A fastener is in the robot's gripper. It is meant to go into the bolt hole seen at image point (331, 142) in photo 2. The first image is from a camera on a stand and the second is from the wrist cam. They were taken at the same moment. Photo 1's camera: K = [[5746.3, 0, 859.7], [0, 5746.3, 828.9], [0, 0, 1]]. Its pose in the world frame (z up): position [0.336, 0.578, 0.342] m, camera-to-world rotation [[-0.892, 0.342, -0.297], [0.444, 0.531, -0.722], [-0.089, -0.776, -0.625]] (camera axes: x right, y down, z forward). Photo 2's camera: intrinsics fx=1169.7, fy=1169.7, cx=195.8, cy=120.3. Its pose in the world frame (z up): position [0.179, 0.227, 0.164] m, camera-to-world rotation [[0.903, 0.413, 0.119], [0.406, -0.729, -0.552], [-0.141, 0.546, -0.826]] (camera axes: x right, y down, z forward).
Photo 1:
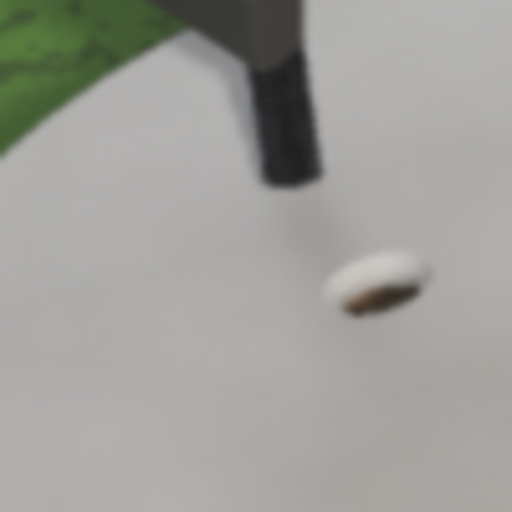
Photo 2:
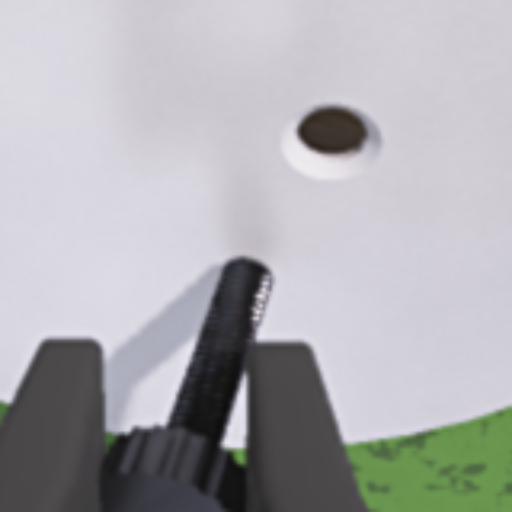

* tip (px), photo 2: [248, 273]
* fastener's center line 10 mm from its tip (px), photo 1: [277, 75]
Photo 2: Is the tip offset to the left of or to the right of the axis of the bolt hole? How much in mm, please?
left, 8 mm
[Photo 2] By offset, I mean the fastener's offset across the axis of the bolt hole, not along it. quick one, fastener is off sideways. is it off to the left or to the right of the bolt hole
to the left
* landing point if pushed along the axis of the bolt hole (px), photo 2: [250, 258]
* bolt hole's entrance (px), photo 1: [377, 284]
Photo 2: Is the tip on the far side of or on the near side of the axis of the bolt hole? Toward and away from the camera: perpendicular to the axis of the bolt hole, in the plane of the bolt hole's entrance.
far side
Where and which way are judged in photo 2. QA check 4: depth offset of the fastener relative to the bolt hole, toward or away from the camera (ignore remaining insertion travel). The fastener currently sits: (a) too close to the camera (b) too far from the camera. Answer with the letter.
b
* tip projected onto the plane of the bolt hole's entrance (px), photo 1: [299, 199]
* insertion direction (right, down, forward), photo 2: [0.09, -0.63, 0.77]
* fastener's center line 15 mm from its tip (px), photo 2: [212, 381]
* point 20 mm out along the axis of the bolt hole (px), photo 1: [319, 91]
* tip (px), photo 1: [293, 178]
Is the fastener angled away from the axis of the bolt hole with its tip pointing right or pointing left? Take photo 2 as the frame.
right
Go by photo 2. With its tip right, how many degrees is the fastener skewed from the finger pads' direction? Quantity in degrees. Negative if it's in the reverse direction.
15
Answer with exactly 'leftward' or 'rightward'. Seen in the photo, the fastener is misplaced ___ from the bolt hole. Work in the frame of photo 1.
leftward
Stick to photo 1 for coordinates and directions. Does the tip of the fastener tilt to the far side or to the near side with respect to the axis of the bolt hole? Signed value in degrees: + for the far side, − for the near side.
-8
